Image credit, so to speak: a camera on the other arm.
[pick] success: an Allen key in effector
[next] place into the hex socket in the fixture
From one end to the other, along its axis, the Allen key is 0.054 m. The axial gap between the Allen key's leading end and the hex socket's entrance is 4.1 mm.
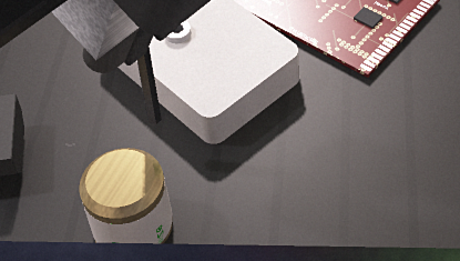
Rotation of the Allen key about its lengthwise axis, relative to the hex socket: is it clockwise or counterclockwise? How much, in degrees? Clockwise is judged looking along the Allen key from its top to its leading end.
Can't tell exactly from this view: somewhere between 11° clockwise and 17° counterclockwise. I'd look again from closer, or from another side.
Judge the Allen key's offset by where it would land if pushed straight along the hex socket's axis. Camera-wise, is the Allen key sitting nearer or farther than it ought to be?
nearer
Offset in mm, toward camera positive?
37.4 mm
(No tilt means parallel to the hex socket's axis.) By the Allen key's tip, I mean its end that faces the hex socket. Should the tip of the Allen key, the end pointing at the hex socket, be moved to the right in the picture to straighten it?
Yes
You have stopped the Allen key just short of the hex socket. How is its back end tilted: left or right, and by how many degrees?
Right, 2°
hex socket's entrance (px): (177, 28)
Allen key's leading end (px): (154, 119)
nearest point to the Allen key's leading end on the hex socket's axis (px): (175, 19)
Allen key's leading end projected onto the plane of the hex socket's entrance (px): (156, 128)
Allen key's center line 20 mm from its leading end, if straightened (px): (143, 71)
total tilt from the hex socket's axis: 2°
